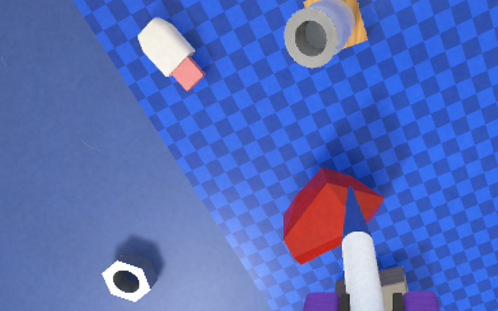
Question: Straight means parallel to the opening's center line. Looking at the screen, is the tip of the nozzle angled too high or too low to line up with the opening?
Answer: Too high
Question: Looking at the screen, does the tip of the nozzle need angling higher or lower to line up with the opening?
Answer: Lower
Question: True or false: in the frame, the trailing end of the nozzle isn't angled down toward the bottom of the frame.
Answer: False
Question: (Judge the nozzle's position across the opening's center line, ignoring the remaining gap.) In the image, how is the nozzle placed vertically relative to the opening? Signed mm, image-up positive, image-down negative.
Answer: -39.4 mm
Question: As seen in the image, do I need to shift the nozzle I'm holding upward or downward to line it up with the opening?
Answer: upward
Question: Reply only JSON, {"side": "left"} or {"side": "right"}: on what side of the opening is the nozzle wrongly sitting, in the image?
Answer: {"side": "right"}
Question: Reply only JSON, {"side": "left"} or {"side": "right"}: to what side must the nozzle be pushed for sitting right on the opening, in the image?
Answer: {"side": "left"}
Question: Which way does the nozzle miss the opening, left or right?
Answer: right
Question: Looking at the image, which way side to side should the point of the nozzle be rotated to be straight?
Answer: Right
